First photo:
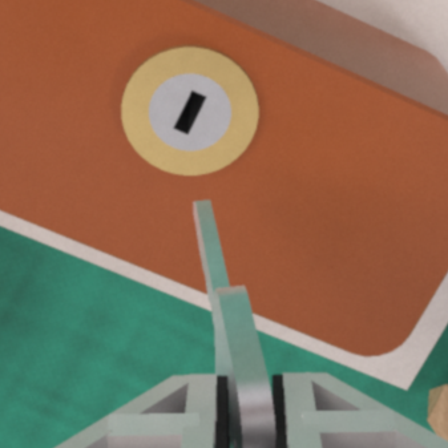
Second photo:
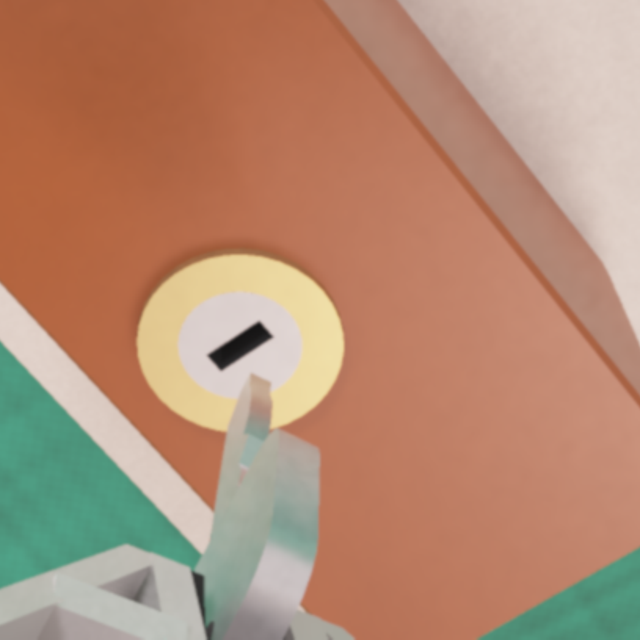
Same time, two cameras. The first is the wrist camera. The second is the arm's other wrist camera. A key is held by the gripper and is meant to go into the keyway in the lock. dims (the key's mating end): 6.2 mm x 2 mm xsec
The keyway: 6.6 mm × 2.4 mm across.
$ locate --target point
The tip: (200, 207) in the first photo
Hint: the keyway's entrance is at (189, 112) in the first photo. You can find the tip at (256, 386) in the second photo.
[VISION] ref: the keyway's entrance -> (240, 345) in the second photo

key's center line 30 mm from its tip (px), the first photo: (234, 370)
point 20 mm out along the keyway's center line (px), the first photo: (186, 169)
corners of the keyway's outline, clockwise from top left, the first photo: (191, 90), (206, 96), (188, 134), (173, 128)
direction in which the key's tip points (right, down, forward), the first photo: [-0.15, -0.41, 0.90]
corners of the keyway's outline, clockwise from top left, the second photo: (205, 354), (259, 319), (274, 336), (220, 371)
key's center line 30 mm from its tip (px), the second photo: (233, 565)
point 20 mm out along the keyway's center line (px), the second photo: (238, 471)
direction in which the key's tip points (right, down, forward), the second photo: [0.10, -0.18, 0.98]
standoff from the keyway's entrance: 17.2 mm
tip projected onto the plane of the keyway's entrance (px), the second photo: (255, 285)
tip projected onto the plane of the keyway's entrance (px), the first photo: (202, 154)
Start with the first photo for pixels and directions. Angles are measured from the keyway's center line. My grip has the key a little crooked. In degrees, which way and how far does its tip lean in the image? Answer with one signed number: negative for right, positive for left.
8°
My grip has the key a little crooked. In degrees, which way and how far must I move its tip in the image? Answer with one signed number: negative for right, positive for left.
-8°
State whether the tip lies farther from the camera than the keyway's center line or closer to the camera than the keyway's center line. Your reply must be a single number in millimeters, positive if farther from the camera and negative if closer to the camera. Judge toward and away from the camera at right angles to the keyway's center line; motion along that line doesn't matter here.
6.6
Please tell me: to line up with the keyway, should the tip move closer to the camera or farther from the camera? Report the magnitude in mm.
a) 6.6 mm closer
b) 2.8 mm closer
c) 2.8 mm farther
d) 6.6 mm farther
a
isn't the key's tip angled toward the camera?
yes
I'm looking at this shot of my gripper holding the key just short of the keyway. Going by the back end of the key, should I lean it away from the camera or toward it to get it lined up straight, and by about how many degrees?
Toward the camera, 8°
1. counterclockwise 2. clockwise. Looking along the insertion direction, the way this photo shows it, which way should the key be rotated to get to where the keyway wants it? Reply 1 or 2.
2
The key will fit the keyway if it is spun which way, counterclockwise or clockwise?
clockwise
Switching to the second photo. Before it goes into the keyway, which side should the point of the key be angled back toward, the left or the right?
It should be angled back toward the left.
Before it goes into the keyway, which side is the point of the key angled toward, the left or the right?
It's angled toward the right.
